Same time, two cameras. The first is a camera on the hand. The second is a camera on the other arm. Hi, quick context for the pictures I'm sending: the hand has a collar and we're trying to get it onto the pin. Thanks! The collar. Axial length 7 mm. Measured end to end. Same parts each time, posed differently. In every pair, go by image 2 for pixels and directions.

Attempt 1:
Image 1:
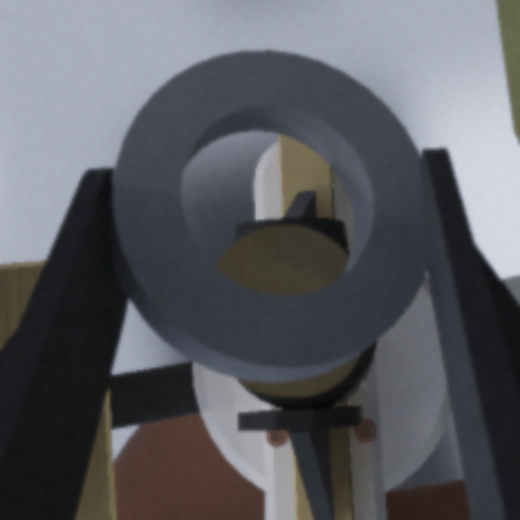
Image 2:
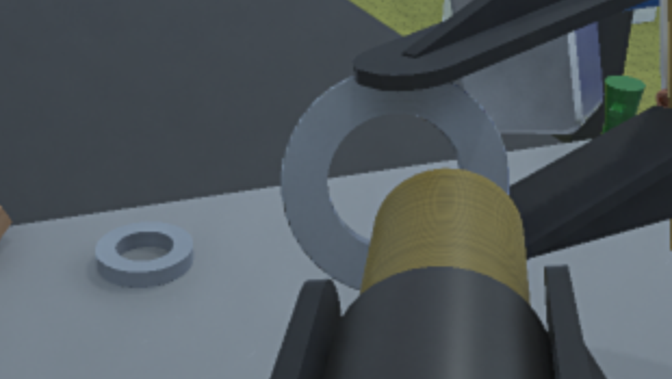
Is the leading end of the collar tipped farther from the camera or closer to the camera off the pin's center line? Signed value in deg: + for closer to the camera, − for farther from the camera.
19.9
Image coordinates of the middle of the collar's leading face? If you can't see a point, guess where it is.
x=396, y=182

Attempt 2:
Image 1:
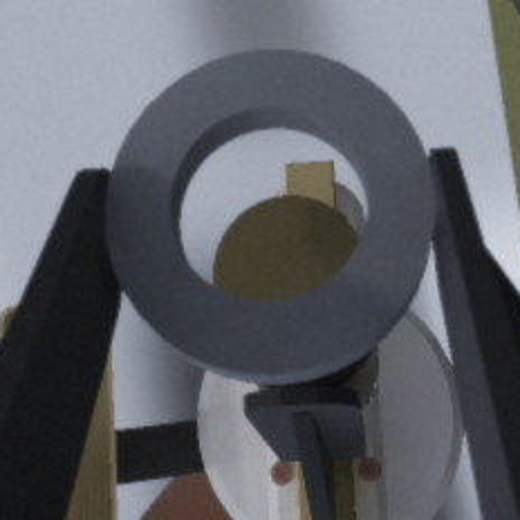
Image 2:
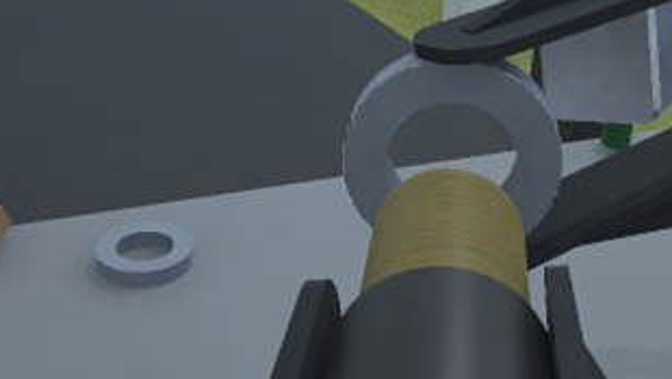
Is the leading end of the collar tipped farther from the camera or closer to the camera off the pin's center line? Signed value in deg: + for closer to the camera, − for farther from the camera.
0.0
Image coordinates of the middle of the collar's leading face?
x=452, y=164
